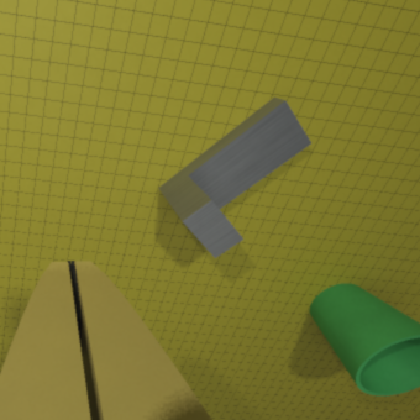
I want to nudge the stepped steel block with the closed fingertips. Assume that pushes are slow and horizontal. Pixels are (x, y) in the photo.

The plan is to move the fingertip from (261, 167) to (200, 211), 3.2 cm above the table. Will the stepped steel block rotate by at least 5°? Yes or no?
No
